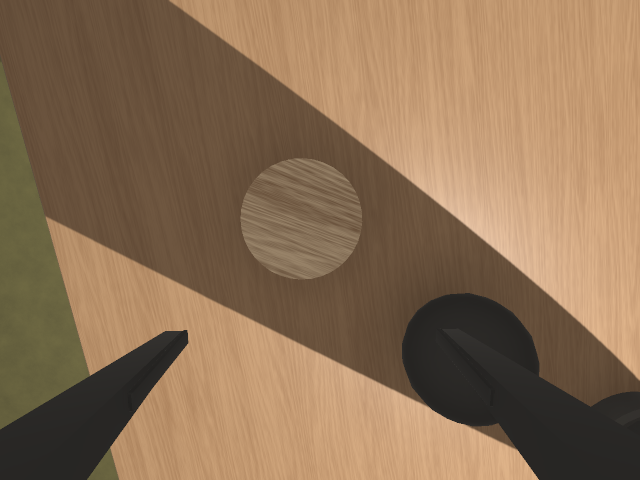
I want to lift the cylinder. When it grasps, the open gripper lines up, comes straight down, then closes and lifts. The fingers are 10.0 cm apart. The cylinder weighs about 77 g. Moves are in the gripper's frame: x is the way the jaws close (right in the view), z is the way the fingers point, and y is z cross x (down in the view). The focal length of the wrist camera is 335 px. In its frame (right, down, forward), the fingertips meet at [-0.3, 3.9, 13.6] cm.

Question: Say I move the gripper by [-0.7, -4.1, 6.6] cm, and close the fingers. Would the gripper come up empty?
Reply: No.

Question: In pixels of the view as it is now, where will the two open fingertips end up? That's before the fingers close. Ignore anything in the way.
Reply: [214, 218] and [387, 218]

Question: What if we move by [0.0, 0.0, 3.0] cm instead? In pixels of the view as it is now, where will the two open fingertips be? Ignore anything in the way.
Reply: [211, 309] and [413, 307]

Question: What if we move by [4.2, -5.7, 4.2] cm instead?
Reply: [297, 190] and [494, 191]
